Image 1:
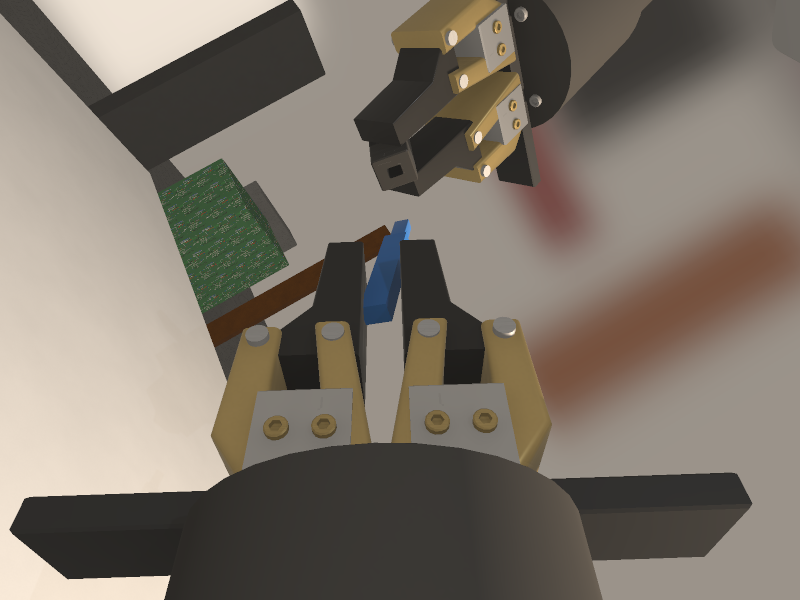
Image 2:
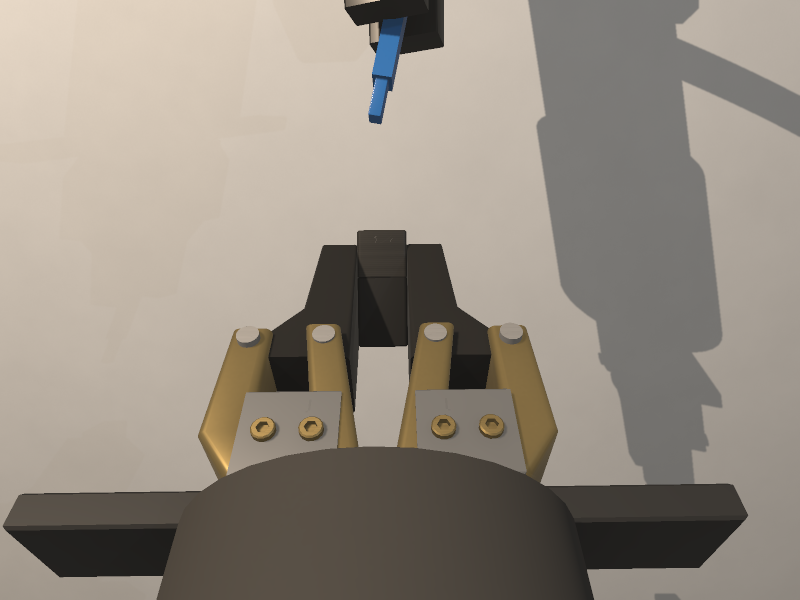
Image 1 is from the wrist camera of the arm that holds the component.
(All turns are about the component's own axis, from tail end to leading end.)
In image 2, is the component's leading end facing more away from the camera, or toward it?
toward
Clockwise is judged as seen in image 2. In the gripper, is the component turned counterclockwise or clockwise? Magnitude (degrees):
15° clockwise
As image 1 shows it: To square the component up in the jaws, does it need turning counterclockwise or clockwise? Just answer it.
clockwise
